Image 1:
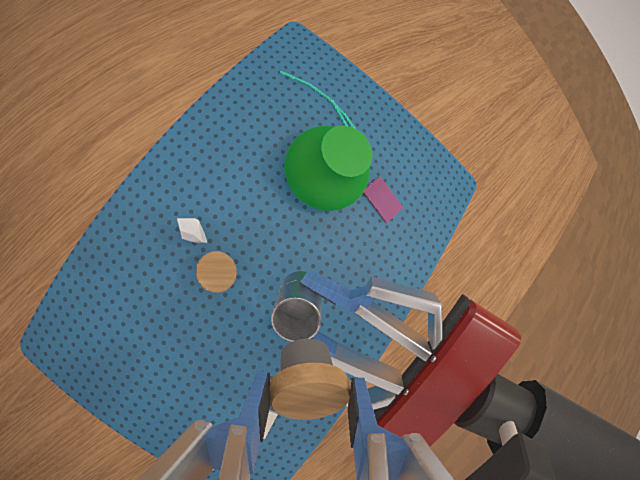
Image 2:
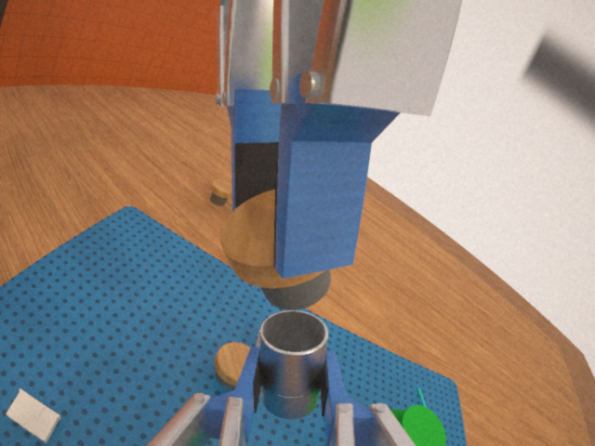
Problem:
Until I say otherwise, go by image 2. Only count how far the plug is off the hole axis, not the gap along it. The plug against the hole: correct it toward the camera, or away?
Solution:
away
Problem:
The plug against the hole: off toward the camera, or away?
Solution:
toward the camera
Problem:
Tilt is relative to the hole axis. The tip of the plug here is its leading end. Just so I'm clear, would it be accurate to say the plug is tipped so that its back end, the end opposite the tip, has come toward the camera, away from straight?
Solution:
Yes
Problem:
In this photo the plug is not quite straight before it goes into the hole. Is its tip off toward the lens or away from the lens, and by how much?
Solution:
Away from the lens, 17°
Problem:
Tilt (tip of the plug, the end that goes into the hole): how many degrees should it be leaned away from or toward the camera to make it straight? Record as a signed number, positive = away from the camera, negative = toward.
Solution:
-17°
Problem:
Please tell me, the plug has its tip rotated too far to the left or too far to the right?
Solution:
Too far to the right.
